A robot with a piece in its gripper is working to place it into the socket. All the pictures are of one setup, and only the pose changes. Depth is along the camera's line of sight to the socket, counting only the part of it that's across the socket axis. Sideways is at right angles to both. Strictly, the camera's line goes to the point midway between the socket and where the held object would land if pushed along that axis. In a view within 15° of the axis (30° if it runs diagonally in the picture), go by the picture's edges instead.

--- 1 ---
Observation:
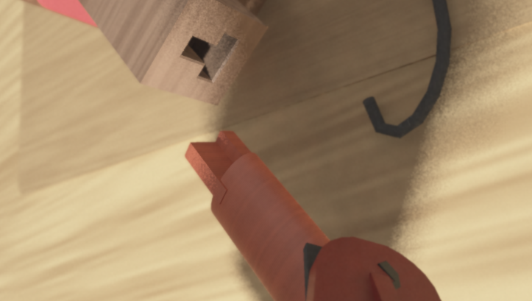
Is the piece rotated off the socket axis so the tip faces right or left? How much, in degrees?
0.0°

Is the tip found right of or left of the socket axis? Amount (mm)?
Left, 13.0 mm

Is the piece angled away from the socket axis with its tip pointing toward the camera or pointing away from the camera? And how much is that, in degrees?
0.0°

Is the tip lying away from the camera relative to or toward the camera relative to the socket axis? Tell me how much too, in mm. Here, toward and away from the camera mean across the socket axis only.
Away, 10.8 mm

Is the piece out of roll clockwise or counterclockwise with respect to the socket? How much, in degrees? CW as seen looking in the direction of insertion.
Counterclockwise, 11.3°

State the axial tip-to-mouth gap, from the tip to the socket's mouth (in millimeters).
10.2 mm

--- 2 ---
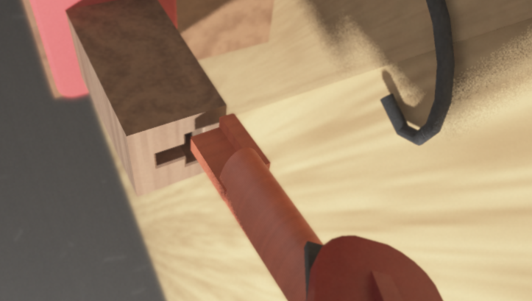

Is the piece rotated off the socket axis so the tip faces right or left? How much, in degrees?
Left, 2.3°

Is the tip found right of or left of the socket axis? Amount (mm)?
Right, 7.5 mm

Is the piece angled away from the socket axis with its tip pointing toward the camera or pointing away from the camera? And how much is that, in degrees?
Away, 0.9°

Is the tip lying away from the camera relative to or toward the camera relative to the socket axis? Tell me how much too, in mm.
Toward, 4.5 mm

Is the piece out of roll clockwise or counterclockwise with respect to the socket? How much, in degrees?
Clockwise, 1.2°

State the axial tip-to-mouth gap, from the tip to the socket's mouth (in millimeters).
3.1 mm

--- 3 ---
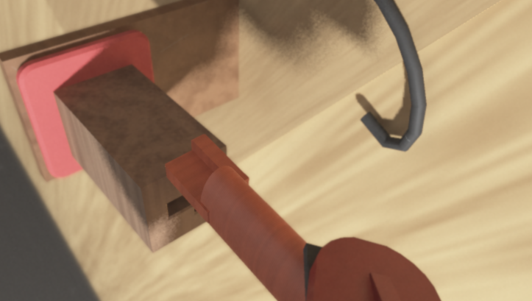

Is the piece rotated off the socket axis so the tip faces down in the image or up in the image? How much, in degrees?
Up, 2.3°

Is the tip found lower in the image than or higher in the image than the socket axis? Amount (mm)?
Higher, 5.6 mm

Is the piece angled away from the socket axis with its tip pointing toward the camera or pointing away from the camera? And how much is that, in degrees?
Toward, 4.2°

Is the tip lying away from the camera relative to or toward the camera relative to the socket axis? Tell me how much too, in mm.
Toward, 12.0 mm

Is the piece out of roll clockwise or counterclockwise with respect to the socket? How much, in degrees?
Counterclockwise, 2.4°

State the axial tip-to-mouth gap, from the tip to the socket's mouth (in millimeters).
0.5 mm

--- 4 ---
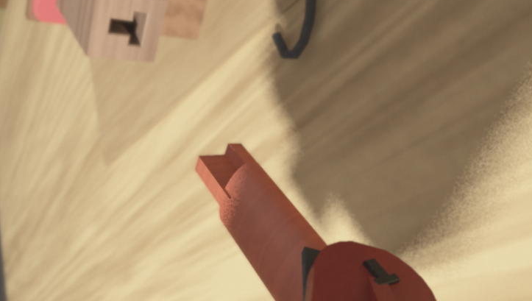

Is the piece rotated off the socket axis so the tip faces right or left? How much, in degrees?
0.0°

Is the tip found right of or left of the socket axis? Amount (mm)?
Left, 2.2 mm

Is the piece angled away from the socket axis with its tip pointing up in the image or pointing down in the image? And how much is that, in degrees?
0.0°

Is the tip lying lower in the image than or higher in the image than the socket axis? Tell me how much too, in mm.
Lower, 2.4 mm

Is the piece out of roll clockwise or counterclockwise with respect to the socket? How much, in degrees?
0.0°

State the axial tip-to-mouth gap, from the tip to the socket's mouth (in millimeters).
66.3 mm

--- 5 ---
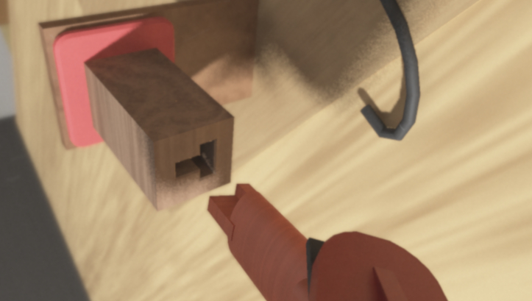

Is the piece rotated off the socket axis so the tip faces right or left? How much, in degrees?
Right, 0.9°

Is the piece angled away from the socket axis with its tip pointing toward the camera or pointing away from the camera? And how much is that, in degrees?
Away, 17.7°

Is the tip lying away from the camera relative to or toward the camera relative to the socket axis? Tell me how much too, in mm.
Away, 4.3 mm

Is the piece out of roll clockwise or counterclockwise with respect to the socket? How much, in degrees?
Clockwise, 14.5°

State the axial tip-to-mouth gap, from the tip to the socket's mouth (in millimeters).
11.5 mm

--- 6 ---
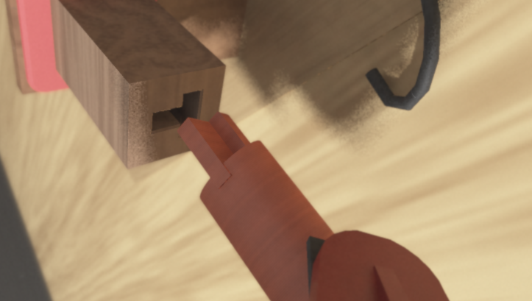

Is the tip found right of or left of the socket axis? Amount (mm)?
Right, 1.9 mm

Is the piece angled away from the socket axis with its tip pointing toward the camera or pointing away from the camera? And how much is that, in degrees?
Toward, 10.8°

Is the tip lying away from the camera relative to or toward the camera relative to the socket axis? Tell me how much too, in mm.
Toward, 2.4 mm

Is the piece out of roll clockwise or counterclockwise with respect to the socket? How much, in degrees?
Clockwise, 31.4°

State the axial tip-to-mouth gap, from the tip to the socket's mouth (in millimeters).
7.8 mm

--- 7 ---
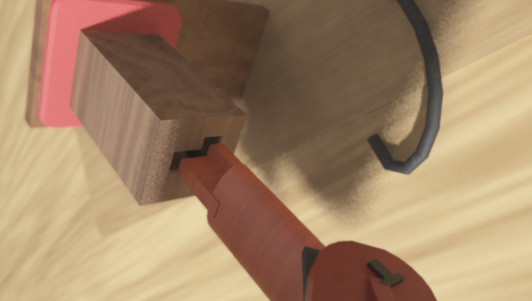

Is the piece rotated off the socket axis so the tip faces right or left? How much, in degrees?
0.0°

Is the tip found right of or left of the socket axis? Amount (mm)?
0.0 mm

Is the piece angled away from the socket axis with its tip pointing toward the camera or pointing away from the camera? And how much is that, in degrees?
0.0°

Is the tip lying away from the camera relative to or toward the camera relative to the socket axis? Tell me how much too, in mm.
0.0 mm

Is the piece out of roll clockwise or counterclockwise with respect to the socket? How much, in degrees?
0.0°

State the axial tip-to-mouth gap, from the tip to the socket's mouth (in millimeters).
1.4 mm

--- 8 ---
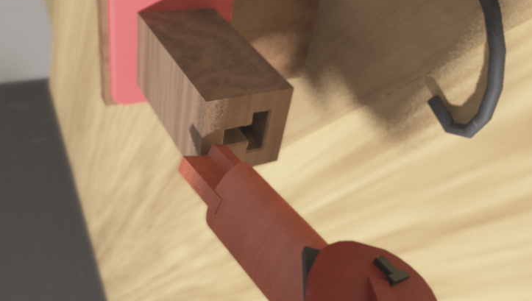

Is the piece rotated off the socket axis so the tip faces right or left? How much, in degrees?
Left, 6.1°

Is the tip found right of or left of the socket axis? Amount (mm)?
Left, 11.9 mm

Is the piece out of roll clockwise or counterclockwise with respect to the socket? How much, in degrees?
Clockwise, 18.5°

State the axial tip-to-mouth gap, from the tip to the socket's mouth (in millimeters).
1.4 mm
